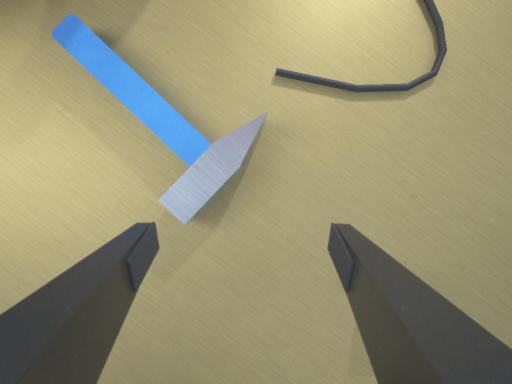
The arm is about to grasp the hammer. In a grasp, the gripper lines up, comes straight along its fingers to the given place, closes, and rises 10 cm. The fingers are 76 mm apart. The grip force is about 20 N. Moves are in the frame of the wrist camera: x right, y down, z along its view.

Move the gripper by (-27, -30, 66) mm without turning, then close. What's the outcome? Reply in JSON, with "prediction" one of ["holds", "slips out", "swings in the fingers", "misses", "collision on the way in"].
{"prediction": "misses"}

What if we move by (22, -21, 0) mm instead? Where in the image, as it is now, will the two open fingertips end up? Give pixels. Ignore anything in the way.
(206, 188) and (377, 189)

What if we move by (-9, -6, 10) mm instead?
(146, 219) and (305, 219)
